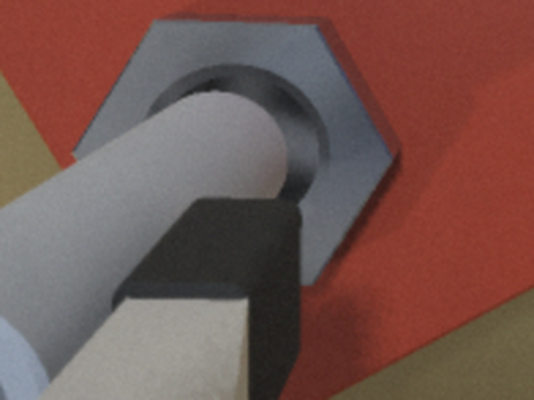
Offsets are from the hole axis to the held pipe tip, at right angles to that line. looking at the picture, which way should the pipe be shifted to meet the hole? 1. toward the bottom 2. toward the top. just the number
1
